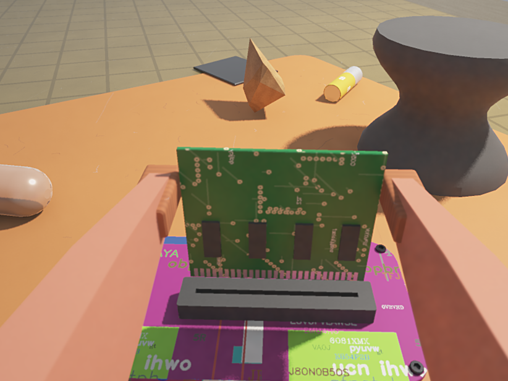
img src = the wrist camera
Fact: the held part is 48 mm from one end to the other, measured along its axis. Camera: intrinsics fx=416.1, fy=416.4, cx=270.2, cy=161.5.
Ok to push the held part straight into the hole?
Not yet. Shift the held part 3.7 mm farther from the camera. Then guide it straight in.
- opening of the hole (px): (276, 292)
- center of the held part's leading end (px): (277, 277)
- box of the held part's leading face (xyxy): [193, 273, 361, 281]
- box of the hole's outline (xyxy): [196, 288, 357, 297]
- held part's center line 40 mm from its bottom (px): (280, 176)
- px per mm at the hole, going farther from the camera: 2.2
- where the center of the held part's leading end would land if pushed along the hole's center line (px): (276, 301)
